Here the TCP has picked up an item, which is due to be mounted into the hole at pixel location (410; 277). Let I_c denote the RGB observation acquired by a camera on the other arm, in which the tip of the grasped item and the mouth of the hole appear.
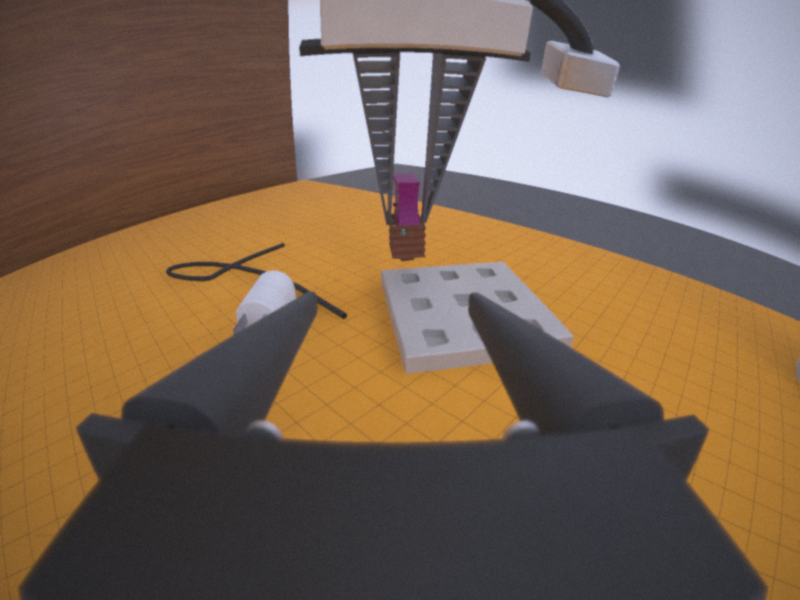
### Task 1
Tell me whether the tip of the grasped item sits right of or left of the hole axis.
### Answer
left

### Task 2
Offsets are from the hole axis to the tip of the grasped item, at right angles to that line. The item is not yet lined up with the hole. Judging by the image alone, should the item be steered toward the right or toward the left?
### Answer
Toward the right

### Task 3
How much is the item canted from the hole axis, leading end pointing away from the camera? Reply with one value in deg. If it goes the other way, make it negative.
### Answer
0

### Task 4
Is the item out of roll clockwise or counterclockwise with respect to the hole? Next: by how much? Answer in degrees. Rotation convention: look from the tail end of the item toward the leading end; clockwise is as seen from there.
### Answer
clockwise, 3°

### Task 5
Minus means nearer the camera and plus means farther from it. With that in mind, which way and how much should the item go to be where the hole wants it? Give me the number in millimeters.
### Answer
-10 mm
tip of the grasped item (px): (406, 257)
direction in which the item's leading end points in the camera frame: [0.01, 0.88, 0.47]
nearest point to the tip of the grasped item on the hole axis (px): (410, 262)
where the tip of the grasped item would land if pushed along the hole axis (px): (406, 272)
